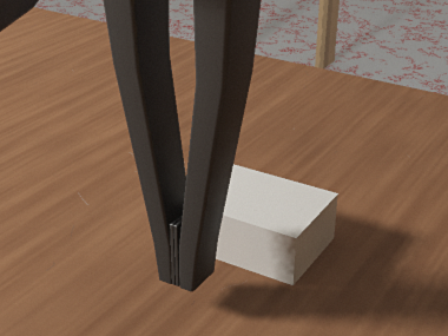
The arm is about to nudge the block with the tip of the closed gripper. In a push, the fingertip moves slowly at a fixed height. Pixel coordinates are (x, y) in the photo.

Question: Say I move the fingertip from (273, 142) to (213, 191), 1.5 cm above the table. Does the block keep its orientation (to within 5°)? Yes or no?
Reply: No
